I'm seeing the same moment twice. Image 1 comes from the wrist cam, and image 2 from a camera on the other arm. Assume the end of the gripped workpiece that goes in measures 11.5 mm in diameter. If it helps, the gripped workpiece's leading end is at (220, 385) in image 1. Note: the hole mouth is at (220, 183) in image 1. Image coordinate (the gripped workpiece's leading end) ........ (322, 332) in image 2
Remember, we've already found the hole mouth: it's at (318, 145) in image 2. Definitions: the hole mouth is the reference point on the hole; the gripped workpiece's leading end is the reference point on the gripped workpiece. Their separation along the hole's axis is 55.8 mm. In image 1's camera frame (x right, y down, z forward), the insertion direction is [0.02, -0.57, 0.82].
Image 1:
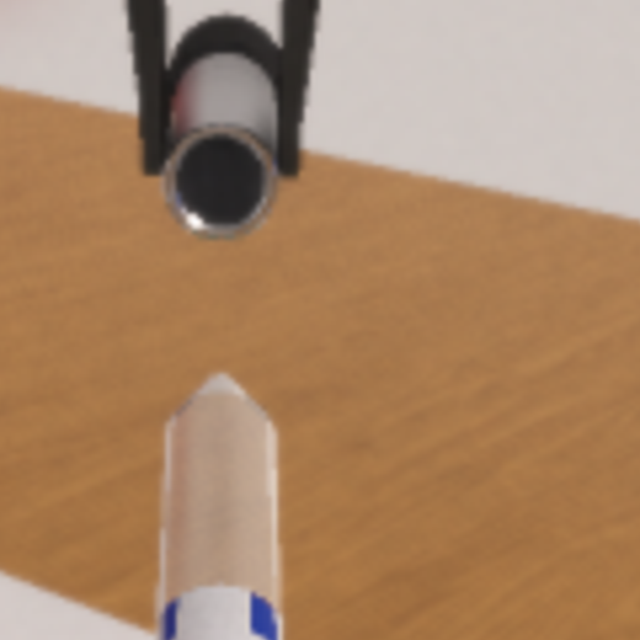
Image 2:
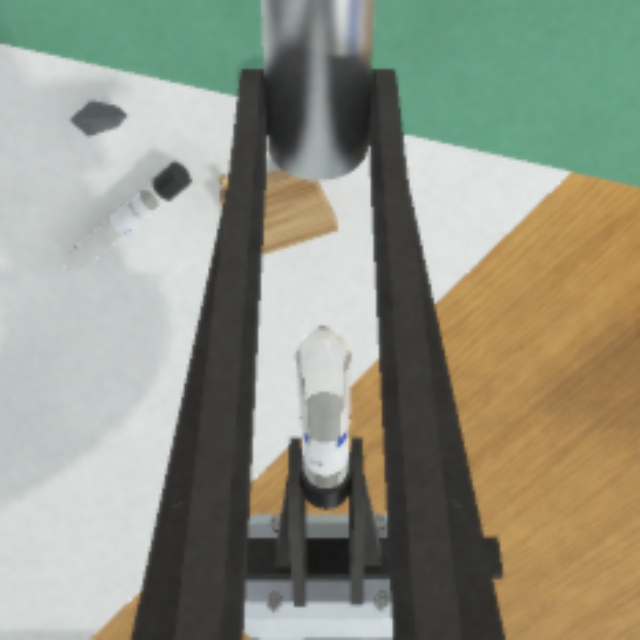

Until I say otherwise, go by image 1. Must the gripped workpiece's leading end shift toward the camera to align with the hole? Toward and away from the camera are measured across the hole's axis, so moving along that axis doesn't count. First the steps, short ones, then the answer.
Image 1: tip at (220, 385), hole at (220, 183)
Image 2: tip at (322, 332), hole at (318, 145)
Let g be the gap along the axis, d the offset away from image 1's camera, and s the offset to the right in image 1
s ≈ 1.1 mm
In image 1 it looks 21.1 mm out along the axis: 0.29 g + 0.96 d - 0.01 s = 21.1
In image 2 it looks 36.8 mm out along the axis: 0.72 g - 0.69 d - 0.03 s = 36.8
Solving: g = 56.0 mm, d = 5.1 mm
So: Yes
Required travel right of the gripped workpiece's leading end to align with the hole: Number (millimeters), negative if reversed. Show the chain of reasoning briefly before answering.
Tip at (220, 385), hole at (220, 183)
Gap along the axis ≈ 55.8 mm
Pushed straight in, it lands at (227, 221)
Its miss has a component of 8.4 px right
Scale that way ≈ 7.31 px/mm
Offset = 8.4 / 7.31 = 1.1 mm
So: -1.1
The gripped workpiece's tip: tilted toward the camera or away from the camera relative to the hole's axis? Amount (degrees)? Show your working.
Tip at (220, 385)
30 mm back along its center line: (219, 553)
If it were straight, that would be at (215, 513)
The difference has a component of 41.9 px away from the camera
At about 9.21 px/mm, that's 41.9 / 9.21 = 4.5 mm
Its tail end leans asin(4.5 / 30) = 9° that way, so its tip points toward the camera
So: Toward, 9 degrees
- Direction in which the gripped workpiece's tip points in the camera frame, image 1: [0.00, -0.69, 0.72]
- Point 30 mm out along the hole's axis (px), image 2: (318, 269)
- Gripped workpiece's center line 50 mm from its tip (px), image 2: (325, 430)
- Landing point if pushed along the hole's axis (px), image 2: (323, 123)
